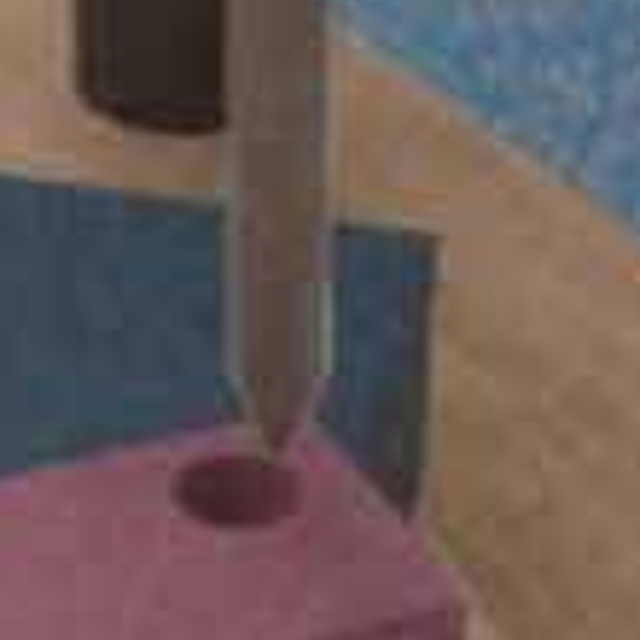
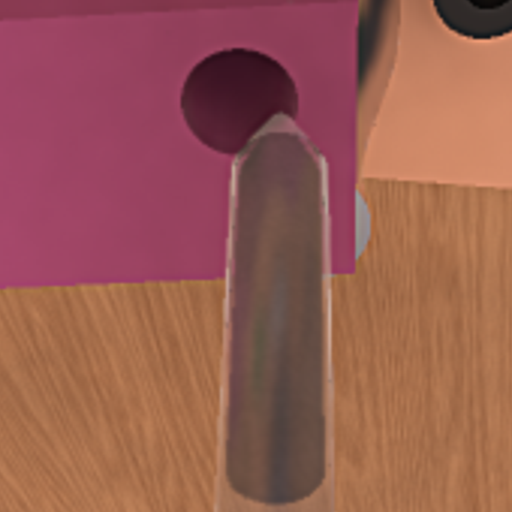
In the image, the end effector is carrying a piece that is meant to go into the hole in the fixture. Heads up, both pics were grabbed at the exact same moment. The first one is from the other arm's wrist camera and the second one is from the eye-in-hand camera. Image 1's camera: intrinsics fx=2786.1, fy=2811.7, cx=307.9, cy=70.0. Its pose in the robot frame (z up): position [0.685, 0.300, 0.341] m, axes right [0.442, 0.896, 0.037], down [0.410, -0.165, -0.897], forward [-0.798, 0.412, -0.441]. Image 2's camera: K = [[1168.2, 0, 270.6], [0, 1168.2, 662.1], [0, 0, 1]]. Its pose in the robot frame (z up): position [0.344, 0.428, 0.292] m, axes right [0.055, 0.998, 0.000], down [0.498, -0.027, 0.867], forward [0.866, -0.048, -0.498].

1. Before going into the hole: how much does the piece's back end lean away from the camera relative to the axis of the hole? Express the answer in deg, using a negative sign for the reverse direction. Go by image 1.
2
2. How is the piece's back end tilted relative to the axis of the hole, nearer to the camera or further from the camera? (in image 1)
Further
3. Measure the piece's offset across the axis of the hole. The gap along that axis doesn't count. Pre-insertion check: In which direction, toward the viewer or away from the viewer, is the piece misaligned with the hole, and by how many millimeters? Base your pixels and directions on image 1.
Away from the viewer, 2.2 mm
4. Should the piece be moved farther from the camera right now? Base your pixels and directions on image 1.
No
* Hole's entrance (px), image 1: (236, 490)
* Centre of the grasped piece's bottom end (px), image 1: (278, 451)
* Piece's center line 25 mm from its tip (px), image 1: (279, 262)
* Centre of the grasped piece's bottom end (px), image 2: (280, 124)
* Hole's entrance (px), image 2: (239, 104)
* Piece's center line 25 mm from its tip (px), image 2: (278, 252)
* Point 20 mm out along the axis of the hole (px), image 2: (237, 207)
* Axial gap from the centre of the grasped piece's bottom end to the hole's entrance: 4.2 mm
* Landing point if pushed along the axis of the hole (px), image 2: (280, 103)
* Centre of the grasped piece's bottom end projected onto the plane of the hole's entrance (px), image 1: (277, 481)
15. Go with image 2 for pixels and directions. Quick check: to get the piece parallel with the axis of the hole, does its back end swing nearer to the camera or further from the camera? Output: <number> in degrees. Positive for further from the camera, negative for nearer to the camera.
2
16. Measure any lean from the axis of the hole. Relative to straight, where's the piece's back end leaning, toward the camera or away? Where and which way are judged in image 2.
It's leaning toward the camera.
